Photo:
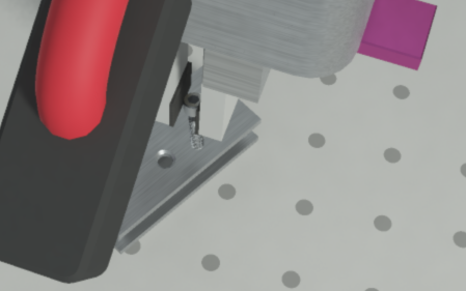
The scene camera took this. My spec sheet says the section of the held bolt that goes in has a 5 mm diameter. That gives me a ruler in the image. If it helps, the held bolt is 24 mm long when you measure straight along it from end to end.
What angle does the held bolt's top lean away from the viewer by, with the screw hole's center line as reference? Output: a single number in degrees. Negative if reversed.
11
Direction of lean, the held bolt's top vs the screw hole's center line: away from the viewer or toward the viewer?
Away
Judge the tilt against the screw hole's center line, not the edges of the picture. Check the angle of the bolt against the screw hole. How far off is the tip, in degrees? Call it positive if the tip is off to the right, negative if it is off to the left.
+5°
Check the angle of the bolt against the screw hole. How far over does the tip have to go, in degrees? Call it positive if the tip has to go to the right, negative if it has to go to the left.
-5°
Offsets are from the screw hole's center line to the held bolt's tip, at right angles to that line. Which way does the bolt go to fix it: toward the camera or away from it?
Toward the camera, 1.1 mm.
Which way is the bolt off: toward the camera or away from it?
Away from the camera, 1.1 mm.
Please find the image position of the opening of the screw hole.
(165, 159)
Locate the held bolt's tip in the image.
(197, 144)
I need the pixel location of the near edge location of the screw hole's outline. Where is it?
(164, 166)
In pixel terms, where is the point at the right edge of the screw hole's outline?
(173, 159)
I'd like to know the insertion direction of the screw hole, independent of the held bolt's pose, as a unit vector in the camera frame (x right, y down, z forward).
[-0.02, 0.47, 0.88]
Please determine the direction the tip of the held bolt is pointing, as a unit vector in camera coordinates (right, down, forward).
[0.06, 0.64, 0.77]
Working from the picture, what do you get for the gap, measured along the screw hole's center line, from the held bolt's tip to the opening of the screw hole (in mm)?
9.5
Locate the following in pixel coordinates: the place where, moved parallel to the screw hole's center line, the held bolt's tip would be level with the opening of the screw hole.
(196, 157)
